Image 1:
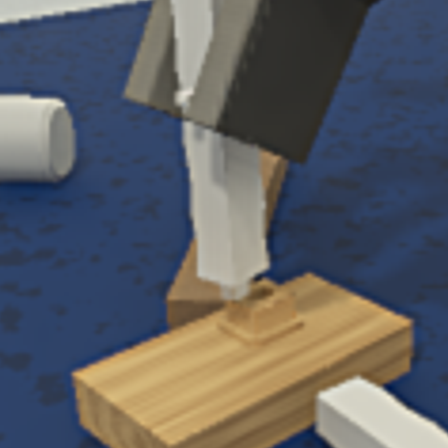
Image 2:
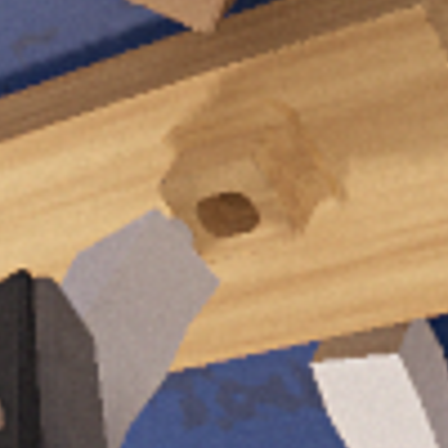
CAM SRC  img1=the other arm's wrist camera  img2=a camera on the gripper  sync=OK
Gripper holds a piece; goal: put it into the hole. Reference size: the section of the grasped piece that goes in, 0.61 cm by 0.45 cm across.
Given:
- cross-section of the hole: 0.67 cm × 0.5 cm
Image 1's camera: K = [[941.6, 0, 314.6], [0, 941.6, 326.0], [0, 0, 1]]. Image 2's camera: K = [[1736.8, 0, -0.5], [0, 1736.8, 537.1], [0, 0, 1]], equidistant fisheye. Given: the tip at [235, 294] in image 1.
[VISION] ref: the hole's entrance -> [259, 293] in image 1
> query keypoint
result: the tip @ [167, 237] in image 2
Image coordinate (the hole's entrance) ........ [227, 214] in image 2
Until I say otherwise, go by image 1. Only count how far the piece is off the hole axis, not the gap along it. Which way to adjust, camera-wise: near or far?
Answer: Far.

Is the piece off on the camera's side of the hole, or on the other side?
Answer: the camera's side

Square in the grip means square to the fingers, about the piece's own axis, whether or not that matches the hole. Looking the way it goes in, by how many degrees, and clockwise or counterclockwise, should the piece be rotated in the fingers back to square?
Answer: It should be rotated 12° clockwise back to square.

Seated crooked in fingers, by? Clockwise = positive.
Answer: -12°
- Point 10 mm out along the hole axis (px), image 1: [258, 252]
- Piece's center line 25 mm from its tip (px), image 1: [226, 182]

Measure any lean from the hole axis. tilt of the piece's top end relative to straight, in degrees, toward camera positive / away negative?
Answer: -2°
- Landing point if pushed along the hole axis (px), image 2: [174, 225]
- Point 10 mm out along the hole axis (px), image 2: [194, 275]
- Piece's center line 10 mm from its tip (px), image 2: [129, 295]
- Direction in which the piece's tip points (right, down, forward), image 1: [0.03, 0.88, 0.47]
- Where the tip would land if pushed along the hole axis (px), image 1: [236, 302]
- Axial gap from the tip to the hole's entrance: 0.21 cm

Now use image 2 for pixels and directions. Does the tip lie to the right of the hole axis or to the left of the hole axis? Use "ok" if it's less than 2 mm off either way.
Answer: Left

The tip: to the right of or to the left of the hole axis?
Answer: Left
